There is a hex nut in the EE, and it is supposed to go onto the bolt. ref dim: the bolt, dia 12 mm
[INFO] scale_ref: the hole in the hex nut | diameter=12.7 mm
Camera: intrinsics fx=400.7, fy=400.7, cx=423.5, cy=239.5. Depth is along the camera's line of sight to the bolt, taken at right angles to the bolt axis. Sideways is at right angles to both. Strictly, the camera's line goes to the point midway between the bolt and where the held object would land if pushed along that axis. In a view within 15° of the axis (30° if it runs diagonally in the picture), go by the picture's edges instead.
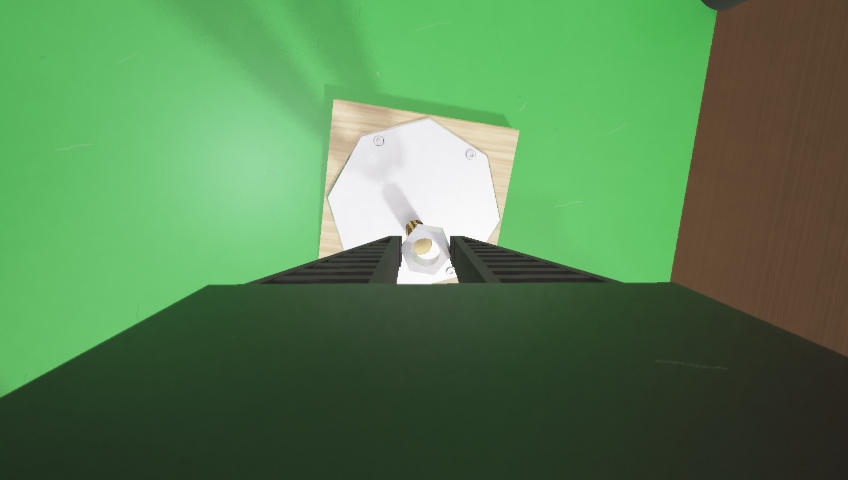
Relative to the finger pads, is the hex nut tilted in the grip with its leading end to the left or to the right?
right

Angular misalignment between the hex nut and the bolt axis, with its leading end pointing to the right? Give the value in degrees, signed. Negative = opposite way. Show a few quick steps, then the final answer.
Leading end at (427, 246)
10 mm back along its center line: (425, 252)
If it were straight, that would be at (430, 251)
The difference has a component of 4.6 px to the left
At about 2.32 px/mm, that's 4.6 / 2.32 = 2.0 mm
Its rear end leans asin(2.0 / 10) = 12° that way, so its leading end points to the right
Answer: 12

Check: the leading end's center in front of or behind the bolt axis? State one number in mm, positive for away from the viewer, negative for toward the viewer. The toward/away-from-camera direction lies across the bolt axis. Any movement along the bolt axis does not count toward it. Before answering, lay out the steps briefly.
Leading end at (427, 246), bolt at (420, 243)
Gap along the axis ≈ 17.5 mm
Pushed straight on, it lands at (423, 237)
Its miss has a component of 5.3 px toward the viewer
Scale that way ≈ 1.94 px/mm
Offset = 5.3 / 1.94 = 2.7 mm
Answer: -2.7
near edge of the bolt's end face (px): (416, 233)
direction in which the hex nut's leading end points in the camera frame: [0.10, -0.26, 0.96]
